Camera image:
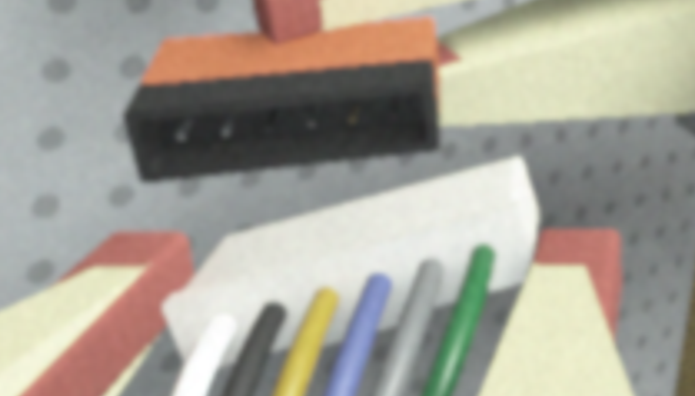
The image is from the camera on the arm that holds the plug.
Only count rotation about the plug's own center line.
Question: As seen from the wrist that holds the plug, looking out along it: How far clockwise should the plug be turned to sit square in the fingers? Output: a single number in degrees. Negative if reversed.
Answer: 13

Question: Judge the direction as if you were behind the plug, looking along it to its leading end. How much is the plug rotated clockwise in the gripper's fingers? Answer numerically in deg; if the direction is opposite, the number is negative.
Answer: -13

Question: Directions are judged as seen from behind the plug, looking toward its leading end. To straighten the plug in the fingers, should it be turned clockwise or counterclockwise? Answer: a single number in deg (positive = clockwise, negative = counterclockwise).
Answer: 13

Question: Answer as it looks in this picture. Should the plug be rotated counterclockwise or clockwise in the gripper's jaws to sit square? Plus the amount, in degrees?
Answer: clockwise, 13 degrees
